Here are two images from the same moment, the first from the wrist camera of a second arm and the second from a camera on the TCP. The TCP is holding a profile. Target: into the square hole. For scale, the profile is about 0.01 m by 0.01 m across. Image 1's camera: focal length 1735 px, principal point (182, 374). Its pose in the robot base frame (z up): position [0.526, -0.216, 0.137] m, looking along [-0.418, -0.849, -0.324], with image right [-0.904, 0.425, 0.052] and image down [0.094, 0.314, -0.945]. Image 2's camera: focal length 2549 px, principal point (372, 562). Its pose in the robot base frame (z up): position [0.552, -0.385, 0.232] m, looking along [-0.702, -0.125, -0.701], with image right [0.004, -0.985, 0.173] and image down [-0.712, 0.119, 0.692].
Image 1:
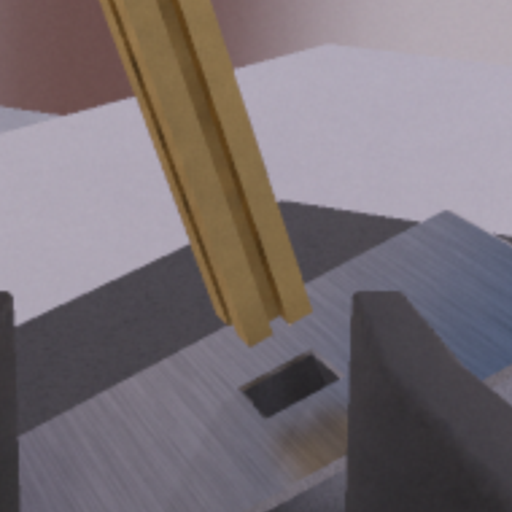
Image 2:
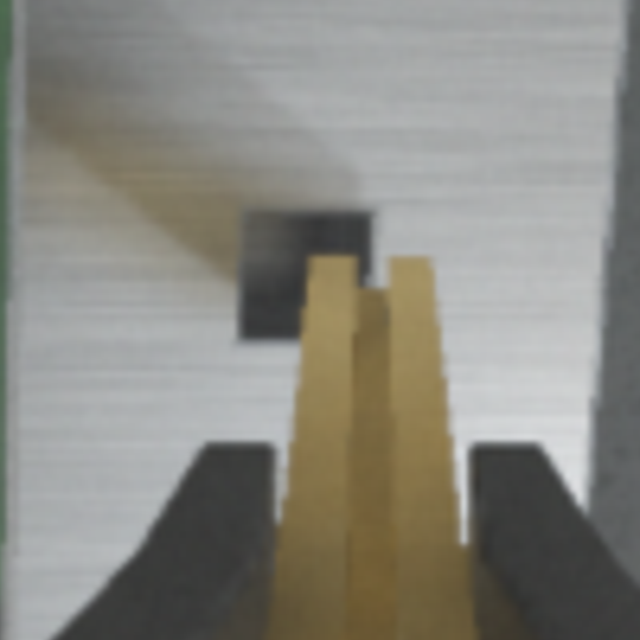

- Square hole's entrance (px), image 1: (290, 382)
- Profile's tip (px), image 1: (264, 313)
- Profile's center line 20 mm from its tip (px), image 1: (222, 195)
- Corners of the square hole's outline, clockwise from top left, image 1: (240, 388), (311, 350), (340, 376), (267, 416)
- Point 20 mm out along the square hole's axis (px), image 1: (235, 257)
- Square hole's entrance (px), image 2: (307, 278)
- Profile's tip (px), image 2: (372, 315)
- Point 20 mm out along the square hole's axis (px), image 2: (357, 326)
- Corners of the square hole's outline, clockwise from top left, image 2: (246, 213), (374, 215), (367, 342), (241, 342)
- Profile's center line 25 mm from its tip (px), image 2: (372, 387)
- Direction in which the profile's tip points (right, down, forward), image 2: [0.00, -0.31, 0.95]
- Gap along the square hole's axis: 0.92 cm
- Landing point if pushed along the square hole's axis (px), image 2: (349, 294)
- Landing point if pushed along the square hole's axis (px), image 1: (288, 369)

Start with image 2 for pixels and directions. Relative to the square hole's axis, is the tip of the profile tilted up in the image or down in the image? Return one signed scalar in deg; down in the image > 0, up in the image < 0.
0

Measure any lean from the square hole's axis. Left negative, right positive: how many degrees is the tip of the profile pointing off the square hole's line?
13°

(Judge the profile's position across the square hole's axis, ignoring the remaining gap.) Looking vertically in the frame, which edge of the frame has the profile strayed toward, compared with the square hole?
The bottom edge

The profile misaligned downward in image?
Yes
